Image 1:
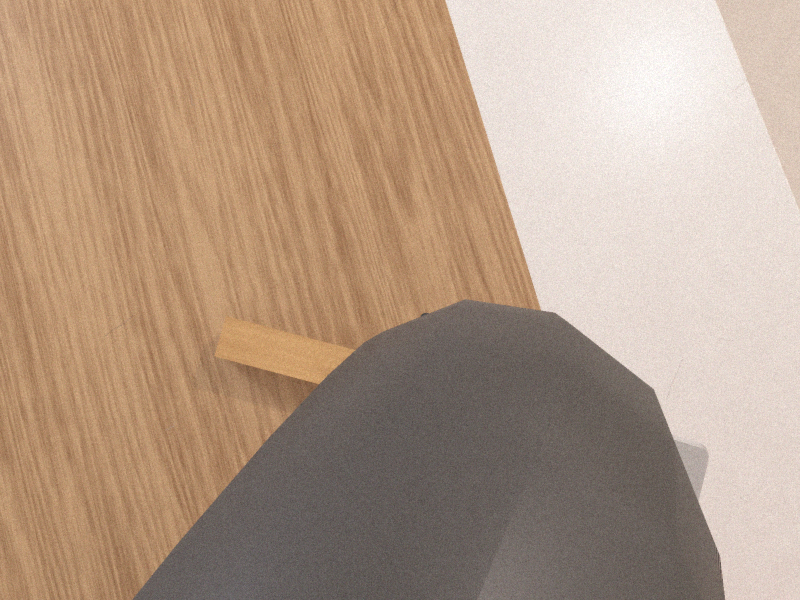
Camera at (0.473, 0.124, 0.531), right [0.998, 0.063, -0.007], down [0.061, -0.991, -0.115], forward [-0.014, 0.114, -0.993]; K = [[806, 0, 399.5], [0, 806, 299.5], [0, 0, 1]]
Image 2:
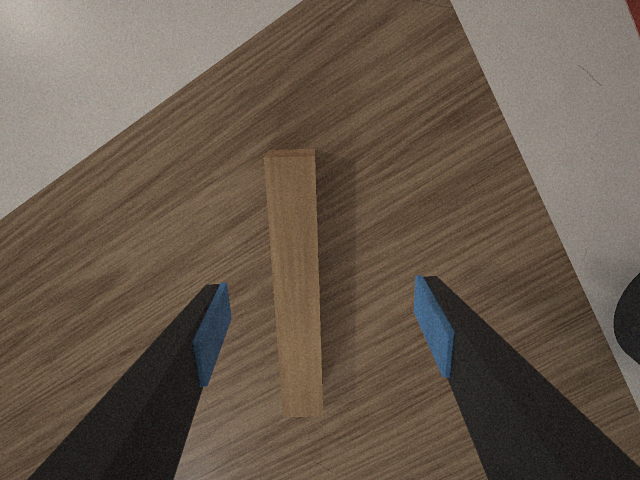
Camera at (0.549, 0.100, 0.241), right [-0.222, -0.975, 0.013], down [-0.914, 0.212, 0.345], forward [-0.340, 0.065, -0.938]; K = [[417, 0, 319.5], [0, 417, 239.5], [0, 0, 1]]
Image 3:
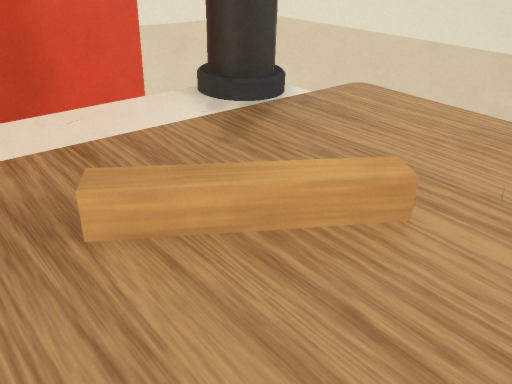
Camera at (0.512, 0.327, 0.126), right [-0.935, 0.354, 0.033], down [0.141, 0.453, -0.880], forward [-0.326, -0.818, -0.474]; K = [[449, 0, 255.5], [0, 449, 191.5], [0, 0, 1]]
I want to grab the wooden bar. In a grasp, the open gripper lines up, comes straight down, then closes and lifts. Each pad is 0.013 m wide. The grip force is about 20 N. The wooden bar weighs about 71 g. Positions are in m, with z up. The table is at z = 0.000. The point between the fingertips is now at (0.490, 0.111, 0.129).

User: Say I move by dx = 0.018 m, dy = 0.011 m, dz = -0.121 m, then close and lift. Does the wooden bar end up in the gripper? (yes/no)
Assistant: yes
